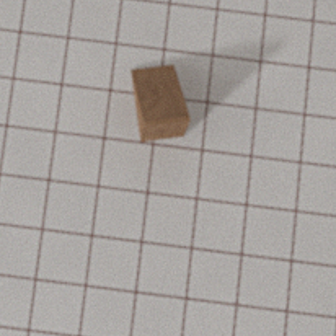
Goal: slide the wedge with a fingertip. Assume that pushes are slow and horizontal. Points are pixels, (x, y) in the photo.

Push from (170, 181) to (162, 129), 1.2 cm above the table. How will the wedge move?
It slides along with almost no turn.
